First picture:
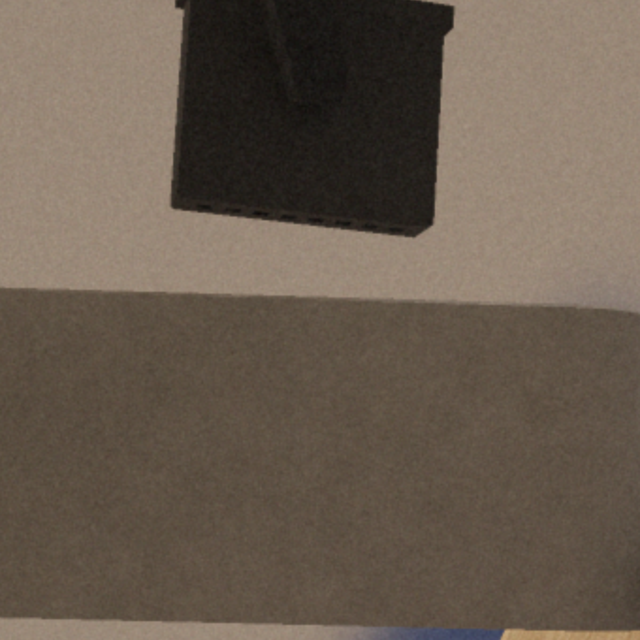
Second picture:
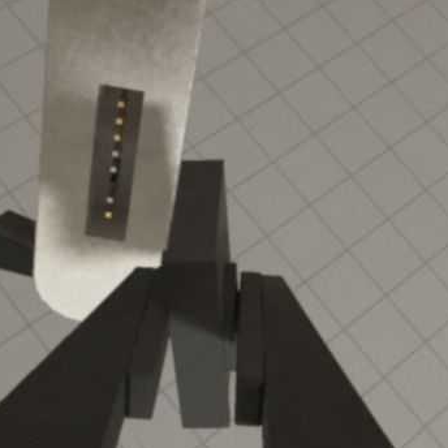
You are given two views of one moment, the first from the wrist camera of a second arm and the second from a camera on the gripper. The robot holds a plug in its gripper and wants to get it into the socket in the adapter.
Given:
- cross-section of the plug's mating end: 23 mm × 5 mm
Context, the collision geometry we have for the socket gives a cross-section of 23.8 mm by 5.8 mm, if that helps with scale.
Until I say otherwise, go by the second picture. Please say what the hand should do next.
Turn the plug 13° clockwise, as seen from its tail end. Shift the plug 13.8 mm to the left. Then push it straight in.

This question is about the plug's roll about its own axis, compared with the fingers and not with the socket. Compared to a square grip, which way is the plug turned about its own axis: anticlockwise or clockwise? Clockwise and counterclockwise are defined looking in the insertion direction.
Anticlockwise

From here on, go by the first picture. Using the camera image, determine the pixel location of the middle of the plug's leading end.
(302, 218)

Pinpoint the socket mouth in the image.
(287, 317)

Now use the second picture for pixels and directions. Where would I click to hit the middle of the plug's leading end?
(209, 236)

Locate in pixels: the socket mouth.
(112, 167)

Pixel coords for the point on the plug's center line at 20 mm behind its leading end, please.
(198, 349)

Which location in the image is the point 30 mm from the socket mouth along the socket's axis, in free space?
(72, 311)

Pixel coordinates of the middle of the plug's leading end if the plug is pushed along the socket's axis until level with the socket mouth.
(213, 189)

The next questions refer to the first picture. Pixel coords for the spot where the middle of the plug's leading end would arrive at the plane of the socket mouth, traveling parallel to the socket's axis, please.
(298, 343)

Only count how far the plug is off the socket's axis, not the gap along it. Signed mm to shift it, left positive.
1.0 mm

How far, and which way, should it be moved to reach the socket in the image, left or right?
1.0 mm left
